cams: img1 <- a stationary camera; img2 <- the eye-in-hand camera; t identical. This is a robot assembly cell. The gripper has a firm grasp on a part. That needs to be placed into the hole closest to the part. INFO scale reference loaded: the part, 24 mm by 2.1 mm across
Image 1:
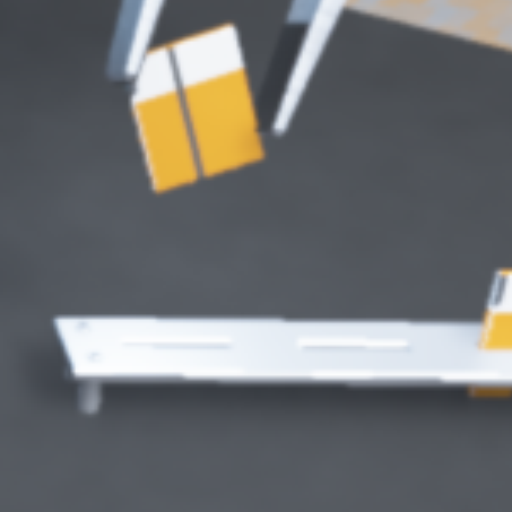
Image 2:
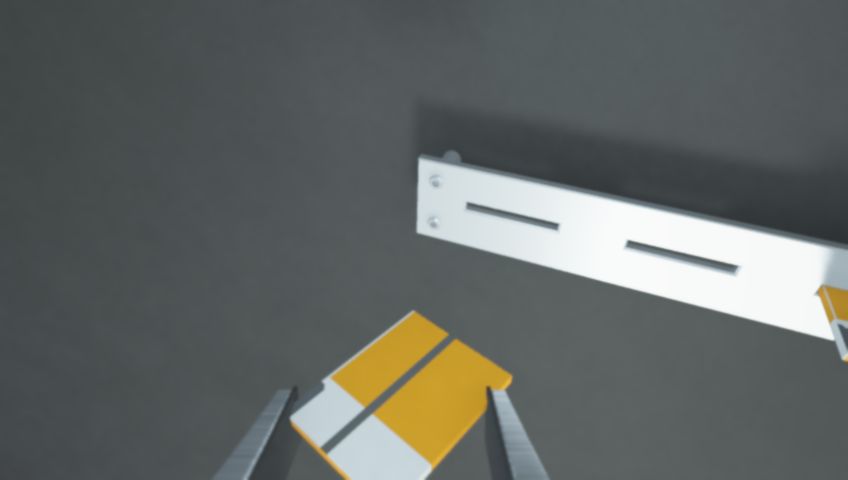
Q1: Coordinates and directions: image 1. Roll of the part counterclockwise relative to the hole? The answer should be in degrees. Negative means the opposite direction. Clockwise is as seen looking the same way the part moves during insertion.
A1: 1
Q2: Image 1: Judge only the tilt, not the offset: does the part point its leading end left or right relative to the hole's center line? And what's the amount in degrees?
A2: Right, 20°
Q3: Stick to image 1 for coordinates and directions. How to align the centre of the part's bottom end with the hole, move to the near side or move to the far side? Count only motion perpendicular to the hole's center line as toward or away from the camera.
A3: Far side
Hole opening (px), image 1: (176, 343)
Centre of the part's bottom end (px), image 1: (208, 173)
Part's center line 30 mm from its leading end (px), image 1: (178, 52)
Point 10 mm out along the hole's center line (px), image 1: (183, 304)
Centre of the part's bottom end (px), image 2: (459, 344)
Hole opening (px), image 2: (510, 217)
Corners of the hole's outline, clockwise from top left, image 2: (465, 202), (559, 224), (557, 232), (464, 210)
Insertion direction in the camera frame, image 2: [0.35, -0.59, 0.73]
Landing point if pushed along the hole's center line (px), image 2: (509, 220)
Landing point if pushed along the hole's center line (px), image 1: (177, 345)
